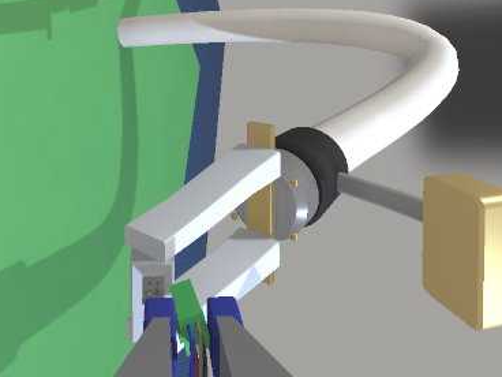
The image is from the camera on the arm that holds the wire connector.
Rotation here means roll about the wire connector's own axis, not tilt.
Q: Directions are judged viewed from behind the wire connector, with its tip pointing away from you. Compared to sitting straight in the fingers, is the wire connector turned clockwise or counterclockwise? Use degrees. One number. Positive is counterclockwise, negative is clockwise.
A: +14
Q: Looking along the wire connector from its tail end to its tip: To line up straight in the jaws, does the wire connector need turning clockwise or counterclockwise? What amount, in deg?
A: clockwise, 14 degrees
